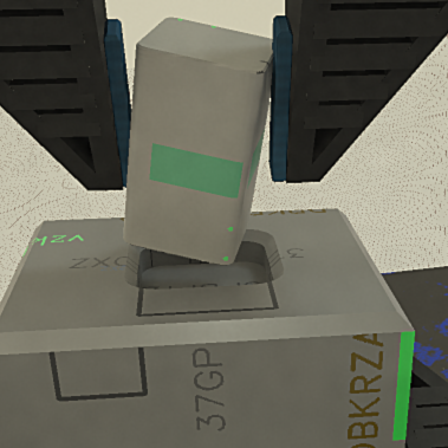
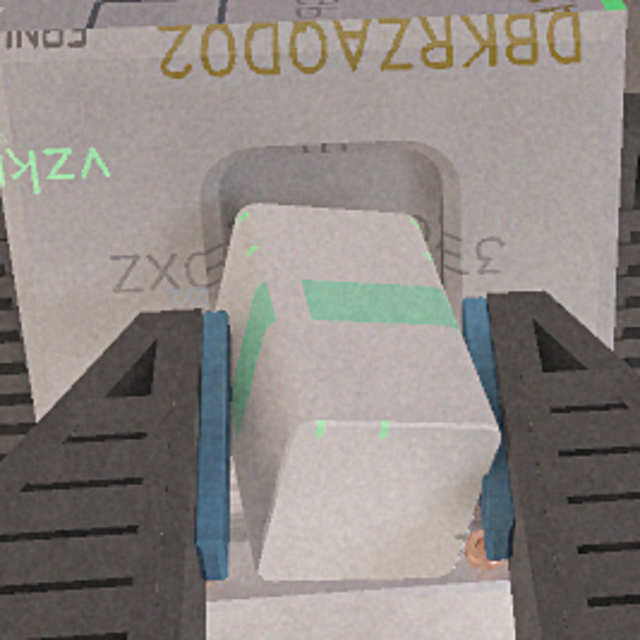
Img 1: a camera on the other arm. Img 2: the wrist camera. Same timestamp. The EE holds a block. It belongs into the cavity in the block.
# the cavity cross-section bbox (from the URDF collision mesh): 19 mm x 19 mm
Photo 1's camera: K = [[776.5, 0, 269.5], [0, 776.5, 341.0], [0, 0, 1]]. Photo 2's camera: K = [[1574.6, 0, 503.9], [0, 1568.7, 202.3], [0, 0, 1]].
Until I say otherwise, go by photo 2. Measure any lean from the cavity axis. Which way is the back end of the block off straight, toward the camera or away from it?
Away from the camera, by 9°.
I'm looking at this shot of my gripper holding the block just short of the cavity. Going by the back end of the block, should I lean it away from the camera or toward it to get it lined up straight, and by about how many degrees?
Toward the camera, 9°
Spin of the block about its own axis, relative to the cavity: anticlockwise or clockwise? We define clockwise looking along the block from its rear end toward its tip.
Clockwise
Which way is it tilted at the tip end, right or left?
left
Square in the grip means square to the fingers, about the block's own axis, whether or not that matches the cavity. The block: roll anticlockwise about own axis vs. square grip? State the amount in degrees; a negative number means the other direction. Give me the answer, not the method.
-15
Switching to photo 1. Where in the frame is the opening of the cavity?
[203, 256]
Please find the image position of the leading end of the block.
[188, 230]
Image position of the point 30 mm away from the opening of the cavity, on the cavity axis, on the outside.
[192, 35]
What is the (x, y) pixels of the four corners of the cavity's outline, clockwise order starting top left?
[139, 236], [262, 231], [276, 279], [133, 286]
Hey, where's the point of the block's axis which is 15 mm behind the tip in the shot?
[201, 129]
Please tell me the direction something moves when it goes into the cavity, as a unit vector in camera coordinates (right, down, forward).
[0.01, 0.88, 0.47]
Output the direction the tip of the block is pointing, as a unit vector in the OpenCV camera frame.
[-0.17, 0.80, 0.58]
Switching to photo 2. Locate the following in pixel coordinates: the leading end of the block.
[313, 282]
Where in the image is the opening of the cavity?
[334, 259]
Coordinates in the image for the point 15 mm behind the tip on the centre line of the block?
[347, 400]
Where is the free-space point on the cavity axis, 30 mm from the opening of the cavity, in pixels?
[342, 463]
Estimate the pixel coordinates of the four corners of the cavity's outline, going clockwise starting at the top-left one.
[214, 164], [443, 154], [446, 347], [231, 359]
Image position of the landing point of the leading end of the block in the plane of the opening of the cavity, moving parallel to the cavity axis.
[312, 259]
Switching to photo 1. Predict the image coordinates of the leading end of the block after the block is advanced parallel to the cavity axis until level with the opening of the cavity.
[190, 256]
